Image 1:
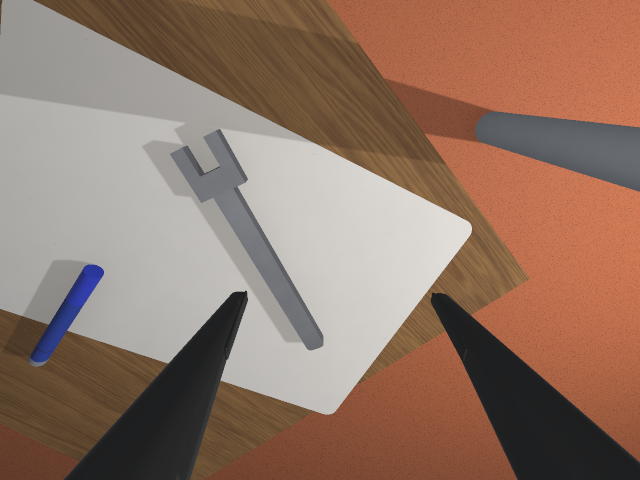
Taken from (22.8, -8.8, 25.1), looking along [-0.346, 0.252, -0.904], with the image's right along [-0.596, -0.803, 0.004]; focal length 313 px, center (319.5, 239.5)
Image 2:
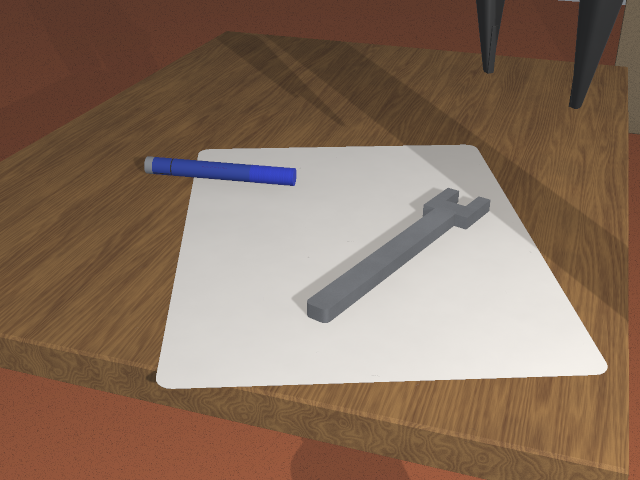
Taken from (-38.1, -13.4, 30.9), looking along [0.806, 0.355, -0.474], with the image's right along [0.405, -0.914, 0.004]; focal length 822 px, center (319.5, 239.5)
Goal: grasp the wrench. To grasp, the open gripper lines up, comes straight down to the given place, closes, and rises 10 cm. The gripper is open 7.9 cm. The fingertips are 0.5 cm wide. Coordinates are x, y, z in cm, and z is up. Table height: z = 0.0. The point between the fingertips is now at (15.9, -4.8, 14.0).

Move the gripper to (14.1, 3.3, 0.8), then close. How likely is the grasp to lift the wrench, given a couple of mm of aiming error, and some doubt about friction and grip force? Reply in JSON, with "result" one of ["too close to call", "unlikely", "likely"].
{"result": "too close to call"}

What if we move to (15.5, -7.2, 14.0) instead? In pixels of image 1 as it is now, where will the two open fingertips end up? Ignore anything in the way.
(296, 272) and (486, 274)

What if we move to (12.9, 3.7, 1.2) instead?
(229, 280) and (317, 280)
